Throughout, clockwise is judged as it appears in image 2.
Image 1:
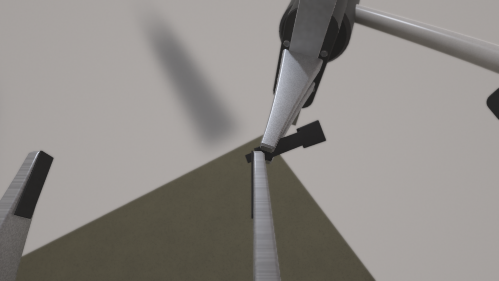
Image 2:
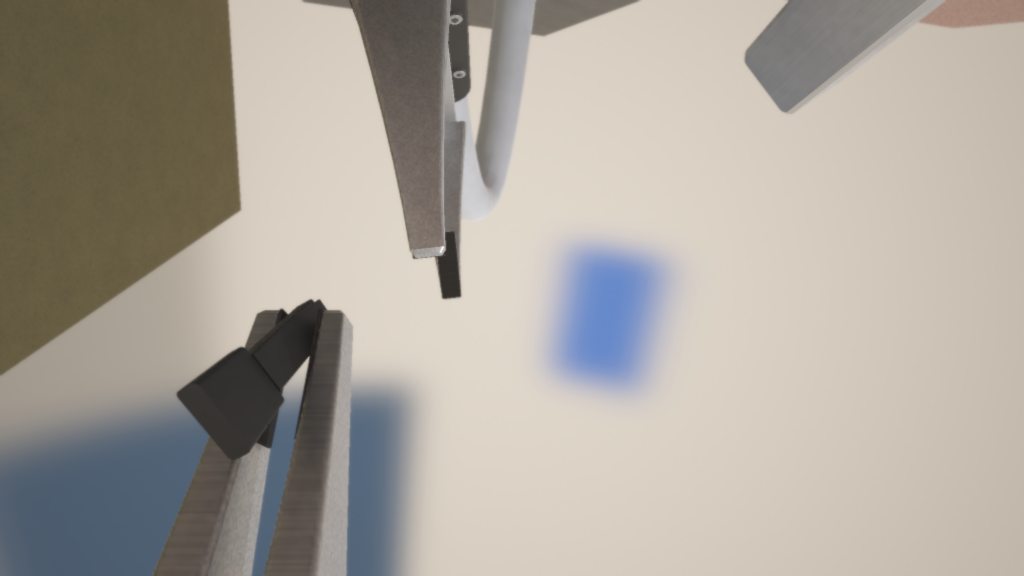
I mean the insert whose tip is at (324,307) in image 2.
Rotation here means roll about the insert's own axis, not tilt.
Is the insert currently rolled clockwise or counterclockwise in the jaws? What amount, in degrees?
Counterclockwise, 28.9°
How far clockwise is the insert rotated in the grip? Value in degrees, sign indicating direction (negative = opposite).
-28.9
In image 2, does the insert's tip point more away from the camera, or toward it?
Away
